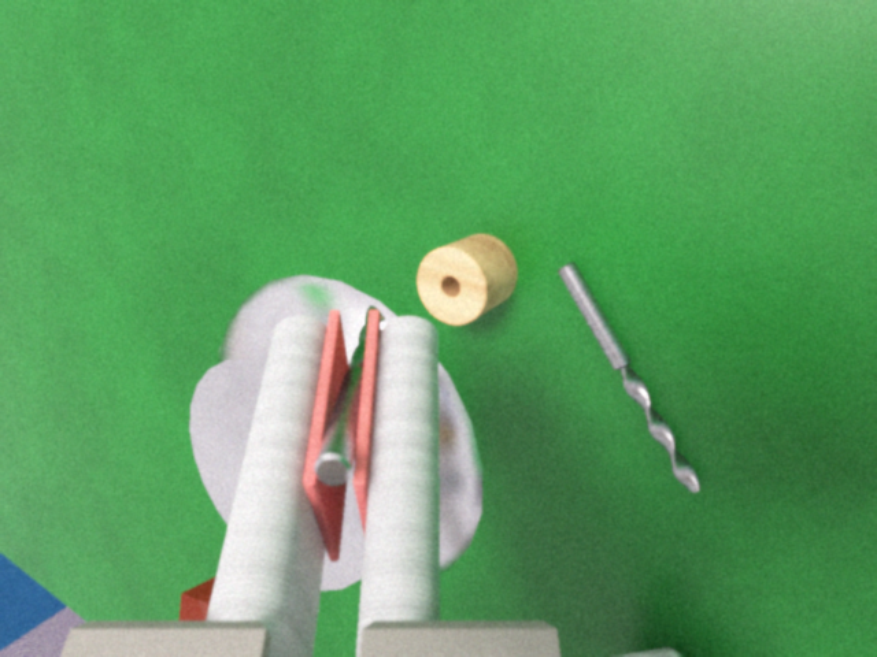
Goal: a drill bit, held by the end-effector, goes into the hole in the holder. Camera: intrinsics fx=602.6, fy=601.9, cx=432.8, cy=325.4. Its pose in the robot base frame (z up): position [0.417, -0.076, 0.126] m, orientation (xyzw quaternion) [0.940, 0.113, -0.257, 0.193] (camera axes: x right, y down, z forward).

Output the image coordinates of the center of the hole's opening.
[450, 287]
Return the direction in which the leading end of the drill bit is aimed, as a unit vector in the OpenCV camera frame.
[0.00, -0.34, 0.94]
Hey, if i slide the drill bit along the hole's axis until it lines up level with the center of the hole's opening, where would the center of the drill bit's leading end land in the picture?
[427, 289]
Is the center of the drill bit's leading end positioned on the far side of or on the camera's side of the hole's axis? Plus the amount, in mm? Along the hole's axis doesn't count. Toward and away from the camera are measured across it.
6 mm to the far side
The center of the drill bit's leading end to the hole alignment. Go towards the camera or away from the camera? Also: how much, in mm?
6 mm towards
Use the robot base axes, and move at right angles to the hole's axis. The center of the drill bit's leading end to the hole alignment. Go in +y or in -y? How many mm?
2 mm +y
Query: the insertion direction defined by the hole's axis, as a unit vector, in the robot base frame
[0.00, 0.00, -1.00]
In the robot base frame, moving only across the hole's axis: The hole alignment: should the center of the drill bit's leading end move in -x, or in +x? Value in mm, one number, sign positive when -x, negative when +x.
-6
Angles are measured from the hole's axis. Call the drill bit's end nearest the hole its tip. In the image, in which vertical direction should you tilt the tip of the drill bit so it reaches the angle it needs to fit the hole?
Down
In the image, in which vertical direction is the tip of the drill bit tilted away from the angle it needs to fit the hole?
Up
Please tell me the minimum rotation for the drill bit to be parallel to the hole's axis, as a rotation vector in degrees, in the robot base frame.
[6, -31, 0]
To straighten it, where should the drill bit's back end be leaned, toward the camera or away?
It should be leaned away from the camera.
